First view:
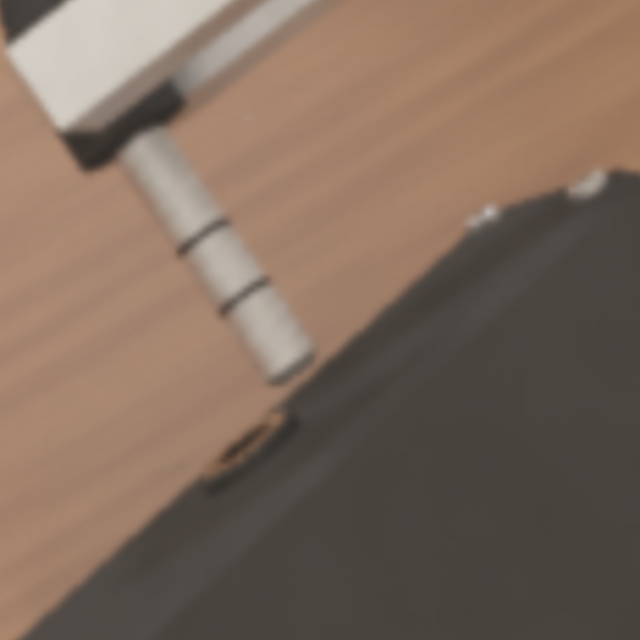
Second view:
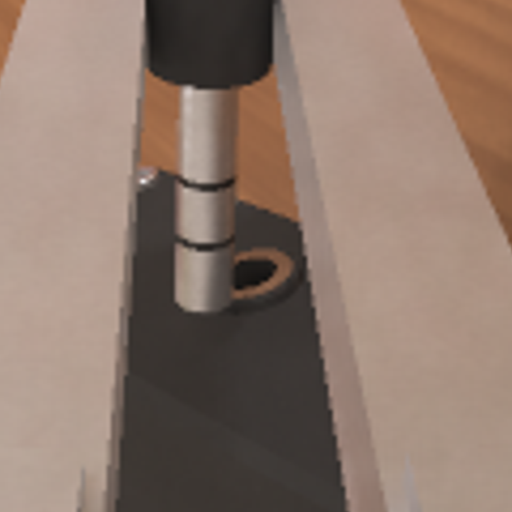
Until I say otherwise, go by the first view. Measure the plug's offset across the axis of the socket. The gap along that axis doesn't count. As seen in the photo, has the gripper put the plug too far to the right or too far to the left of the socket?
It has put it too far to the right.

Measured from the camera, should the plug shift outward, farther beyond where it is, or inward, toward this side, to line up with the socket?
Outward

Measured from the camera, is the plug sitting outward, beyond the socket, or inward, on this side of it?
Inward

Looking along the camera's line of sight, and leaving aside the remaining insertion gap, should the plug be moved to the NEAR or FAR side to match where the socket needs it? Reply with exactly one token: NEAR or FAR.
FAR

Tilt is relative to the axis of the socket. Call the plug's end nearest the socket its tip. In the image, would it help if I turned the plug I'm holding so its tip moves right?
Yes

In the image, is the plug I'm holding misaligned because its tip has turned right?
No

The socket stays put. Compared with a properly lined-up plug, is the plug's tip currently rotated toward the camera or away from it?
The tip is rotated 15° toward the camera.

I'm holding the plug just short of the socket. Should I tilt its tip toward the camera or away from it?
Away from the camera.

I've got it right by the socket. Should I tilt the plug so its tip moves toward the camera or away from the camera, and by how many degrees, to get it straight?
Tip away from the camera, 15°
